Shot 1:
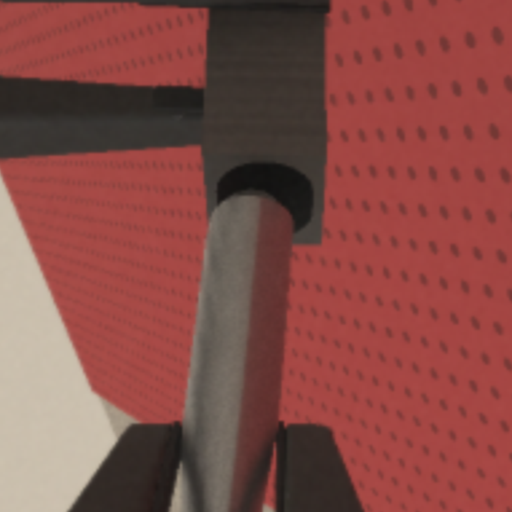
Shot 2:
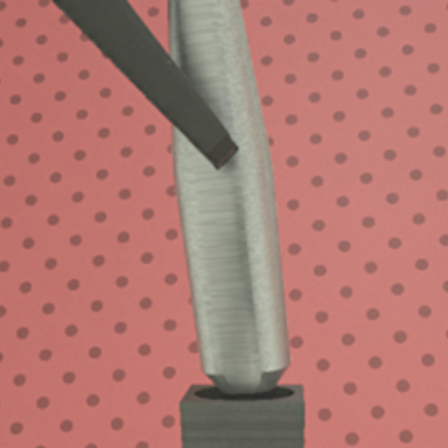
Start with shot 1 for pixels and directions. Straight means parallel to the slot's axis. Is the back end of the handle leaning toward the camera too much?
Yes
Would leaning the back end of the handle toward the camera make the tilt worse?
Yes
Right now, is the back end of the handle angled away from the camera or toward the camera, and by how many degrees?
Toward the camera, 5 degrees
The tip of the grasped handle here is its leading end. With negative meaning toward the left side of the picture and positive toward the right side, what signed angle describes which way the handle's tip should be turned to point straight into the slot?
-3°
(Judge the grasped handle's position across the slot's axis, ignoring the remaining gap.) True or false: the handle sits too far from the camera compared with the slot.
True
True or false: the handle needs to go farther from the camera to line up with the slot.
False
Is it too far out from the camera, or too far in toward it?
Too far out from the camera, 0.9 mm.
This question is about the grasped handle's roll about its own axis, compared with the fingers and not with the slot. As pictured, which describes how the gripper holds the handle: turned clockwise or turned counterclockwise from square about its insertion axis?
It's held turned clockwise from square.
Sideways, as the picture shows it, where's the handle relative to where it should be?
Too far left
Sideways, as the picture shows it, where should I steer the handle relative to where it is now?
Further right
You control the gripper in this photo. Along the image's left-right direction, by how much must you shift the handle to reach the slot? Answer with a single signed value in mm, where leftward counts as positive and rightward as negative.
-1.9 mm
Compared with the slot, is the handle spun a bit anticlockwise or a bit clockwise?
clockwise
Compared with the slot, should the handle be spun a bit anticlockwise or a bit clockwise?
anticlockwise
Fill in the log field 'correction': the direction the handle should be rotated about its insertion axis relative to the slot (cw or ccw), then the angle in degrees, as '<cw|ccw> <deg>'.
ccw 12
